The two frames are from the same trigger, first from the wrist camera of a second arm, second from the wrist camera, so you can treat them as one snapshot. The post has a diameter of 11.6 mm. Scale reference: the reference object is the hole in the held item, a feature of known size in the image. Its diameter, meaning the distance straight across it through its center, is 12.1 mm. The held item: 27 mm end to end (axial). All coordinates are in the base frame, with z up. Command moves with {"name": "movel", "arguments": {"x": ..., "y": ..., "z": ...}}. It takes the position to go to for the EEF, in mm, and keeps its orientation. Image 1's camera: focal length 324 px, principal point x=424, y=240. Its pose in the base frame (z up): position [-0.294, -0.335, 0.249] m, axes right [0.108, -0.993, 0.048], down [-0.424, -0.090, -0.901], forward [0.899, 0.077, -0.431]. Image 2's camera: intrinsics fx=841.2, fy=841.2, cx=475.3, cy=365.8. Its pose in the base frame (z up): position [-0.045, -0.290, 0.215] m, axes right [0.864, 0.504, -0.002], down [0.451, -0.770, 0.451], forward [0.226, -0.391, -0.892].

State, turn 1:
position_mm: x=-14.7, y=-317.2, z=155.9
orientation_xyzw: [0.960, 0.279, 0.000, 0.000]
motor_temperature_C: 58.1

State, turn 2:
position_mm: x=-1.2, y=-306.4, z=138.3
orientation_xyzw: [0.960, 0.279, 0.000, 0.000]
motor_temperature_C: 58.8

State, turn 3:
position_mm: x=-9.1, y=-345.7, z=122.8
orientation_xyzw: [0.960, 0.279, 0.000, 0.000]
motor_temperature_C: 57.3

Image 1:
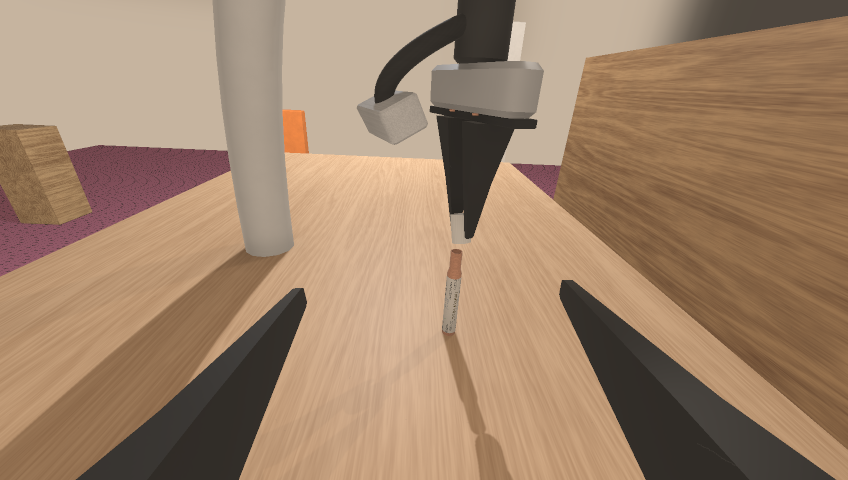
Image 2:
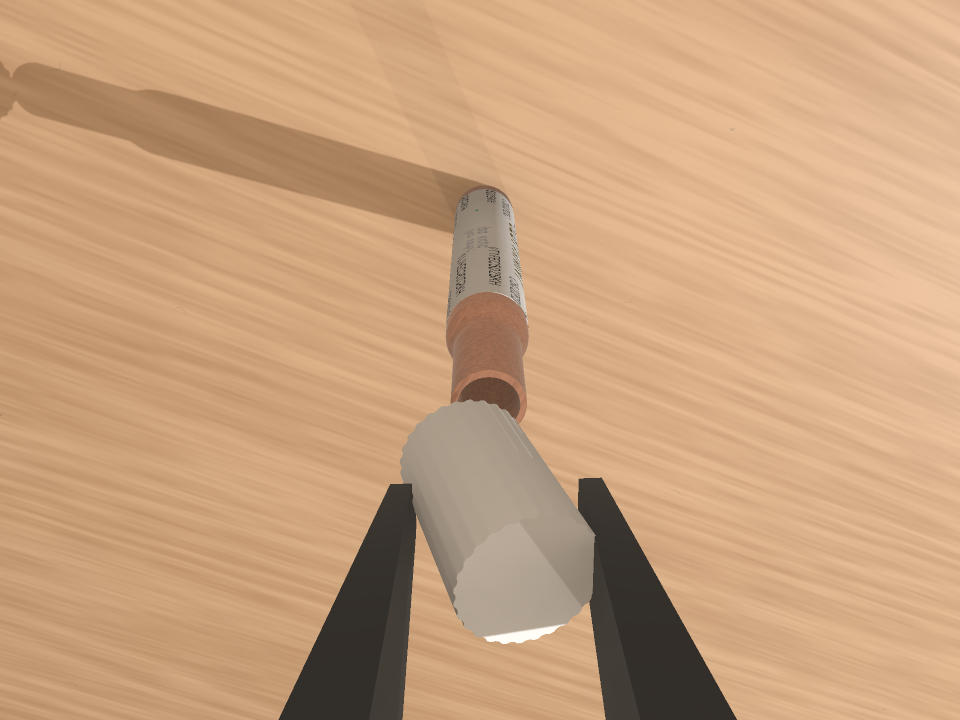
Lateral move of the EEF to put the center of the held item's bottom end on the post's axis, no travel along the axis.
{"name": "movel", "arguments": {"x": -6.8, "y": -342.1, "z": 122.8}}
